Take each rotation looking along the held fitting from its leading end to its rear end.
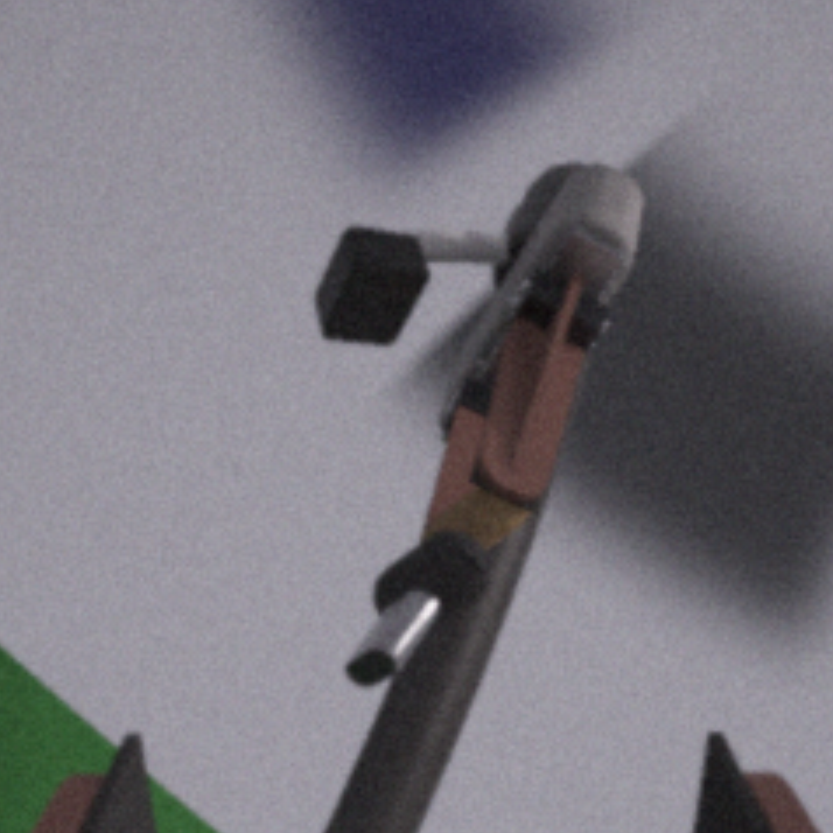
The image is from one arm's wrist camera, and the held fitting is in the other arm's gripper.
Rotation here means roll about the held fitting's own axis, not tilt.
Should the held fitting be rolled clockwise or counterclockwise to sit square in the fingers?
counterclockwise
